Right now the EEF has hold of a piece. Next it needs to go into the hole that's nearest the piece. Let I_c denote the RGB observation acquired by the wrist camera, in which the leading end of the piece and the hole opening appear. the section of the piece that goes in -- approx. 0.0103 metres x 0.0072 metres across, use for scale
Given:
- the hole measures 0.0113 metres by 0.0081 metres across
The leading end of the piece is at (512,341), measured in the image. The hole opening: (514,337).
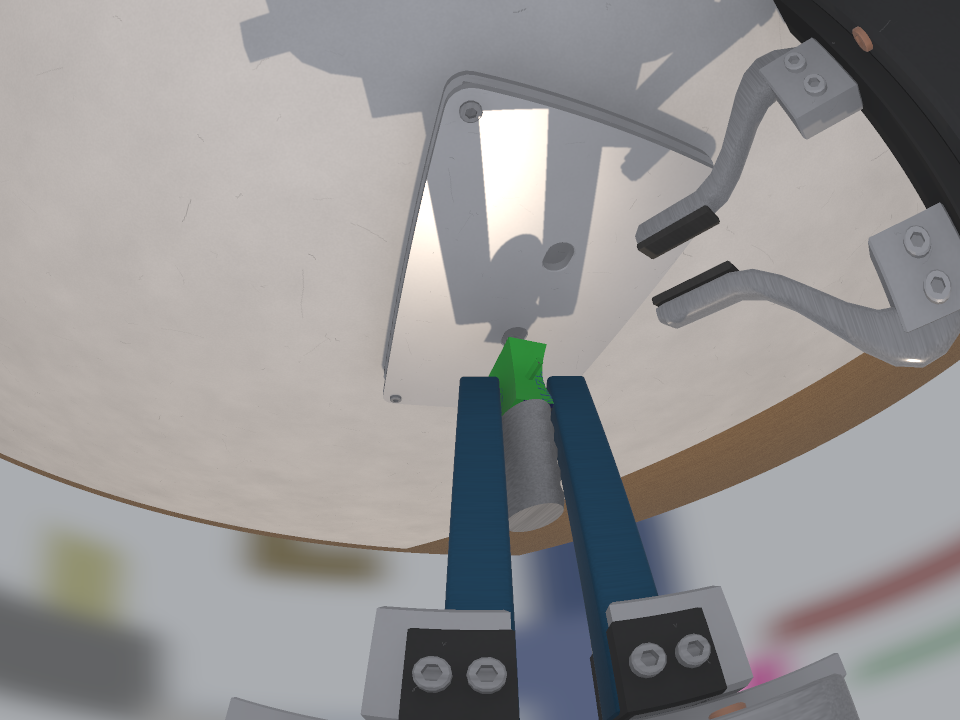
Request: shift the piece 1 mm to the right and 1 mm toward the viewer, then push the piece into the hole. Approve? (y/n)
No. That move goes the wrong way. Tilt the piece's back end 7° away from the viewer, pivoting on its tip. Shift the piece 1 mm to the right and 1 mm away from the viewer. Then slide it straight in.
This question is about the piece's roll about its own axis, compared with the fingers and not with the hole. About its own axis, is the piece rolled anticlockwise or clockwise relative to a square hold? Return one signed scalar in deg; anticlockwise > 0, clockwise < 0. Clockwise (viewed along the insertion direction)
-17
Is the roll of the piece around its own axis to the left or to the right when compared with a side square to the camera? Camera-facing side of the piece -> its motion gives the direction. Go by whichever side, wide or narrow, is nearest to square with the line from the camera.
right
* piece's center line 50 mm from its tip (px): (528,474)
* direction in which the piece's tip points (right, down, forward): [-0.04, -0.76, 0.65]
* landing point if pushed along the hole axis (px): (511,335)
